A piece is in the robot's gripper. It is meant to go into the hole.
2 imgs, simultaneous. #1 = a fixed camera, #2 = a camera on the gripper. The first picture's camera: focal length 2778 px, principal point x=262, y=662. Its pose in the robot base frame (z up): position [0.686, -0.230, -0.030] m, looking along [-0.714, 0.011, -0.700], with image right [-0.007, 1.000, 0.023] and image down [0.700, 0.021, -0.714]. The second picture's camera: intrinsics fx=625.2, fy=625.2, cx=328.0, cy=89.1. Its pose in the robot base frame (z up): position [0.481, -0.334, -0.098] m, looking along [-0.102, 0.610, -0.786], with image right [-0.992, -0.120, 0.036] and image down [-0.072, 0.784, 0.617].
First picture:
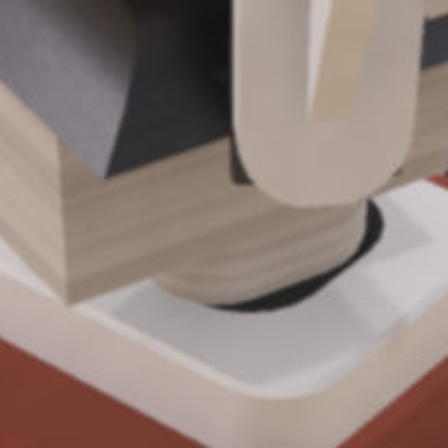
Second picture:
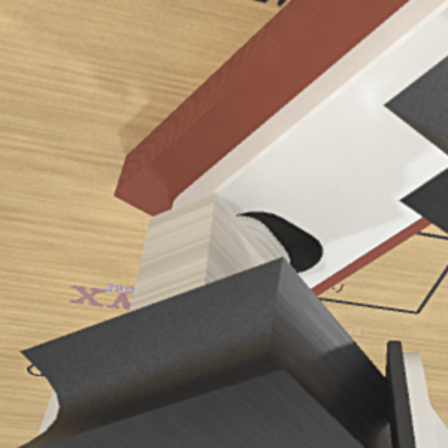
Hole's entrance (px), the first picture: x=273, y=240
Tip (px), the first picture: x=253, y=248
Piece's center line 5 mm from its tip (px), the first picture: x=252, y=202
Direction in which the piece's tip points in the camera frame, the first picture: [0.00, 0.73, 0.69]
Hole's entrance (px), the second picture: x=272, y=244
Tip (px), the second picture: x=248, y=248
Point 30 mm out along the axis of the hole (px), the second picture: x=266, y=385
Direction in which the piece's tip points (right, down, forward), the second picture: [-0.06, -0.60, 0.80]
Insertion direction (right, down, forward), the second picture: [-0.04, -0.62, 0.79]
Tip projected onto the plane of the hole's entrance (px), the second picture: x=248, y=237
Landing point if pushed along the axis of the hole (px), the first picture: x=252, y=273
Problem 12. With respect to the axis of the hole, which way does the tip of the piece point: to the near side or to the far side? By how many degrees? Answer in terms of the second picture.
Far side, 1.4 degrees
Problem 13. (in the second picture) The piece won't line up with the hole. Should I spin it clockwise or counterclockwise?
Spin it 20.0° counterclockwise.
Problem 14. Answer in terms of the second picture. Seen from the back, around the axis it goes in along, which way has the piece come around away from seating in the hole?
Clockwise
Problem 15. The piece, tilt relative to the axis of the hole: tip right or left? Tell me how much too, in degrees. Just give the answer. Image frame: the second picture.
Left, 1.1 degrees
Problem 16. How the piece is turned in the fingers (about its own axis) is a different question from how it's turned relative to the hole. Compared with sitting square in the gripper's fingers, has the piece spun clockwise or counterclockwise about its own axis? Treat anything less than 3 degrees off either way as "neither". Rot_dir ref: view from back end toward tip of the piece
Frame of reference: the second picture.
Counterclockwise
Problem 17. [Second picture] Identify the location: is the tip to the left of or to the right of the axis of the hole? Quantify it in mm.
Left, 5 mm
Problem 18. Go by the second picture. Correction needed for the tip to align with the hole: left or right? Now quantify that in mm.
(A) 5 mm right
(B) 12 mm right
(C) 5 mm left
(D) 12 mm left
A
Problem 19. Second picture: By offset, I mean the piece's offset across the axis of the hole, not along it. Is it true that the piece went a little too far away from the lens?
No
